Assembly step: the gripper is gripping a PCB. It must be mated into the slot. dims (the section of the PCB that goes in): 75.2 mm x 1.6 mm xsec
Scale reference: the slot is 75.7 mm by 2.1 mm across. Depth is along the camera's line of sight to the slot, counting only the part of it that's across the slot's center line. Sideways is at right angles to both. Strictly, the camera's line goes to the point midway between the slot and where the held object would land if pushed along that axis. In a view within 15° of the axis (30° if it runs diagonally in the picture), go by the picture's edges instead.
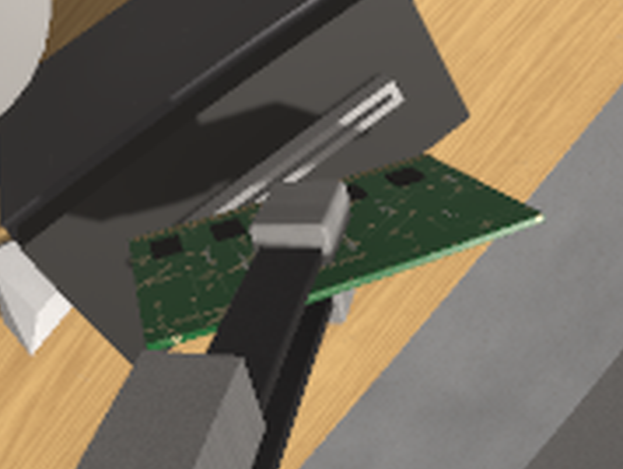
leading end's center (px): [282, 198]
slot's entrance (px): [272, 184]
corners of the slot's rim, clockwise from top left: [153, 270], [386, 95], [389, 101], [158, 275]
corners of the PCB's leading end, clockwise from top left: [135, 236], [420, 154], [421, 160], [137, 243]
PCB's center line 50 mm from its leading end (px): [343, 268]
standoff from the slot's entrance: 10 mm
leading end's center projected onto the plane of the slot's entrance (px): [267, 180]
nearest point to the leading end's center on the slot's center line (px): [287, 202]
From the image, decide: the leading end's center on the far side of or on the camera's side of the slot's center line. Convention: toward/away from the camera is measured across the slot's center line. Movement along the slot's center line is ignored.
camera's side
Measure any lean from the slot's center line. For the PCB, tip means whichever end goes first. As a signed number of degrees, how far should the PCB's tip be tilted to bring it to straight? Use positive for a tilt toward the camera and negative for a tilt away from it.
+13°
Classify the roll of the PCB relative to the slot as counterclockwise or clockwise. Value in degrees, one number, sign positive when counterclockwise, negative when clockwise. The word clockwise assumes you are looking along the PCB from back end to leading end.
-21
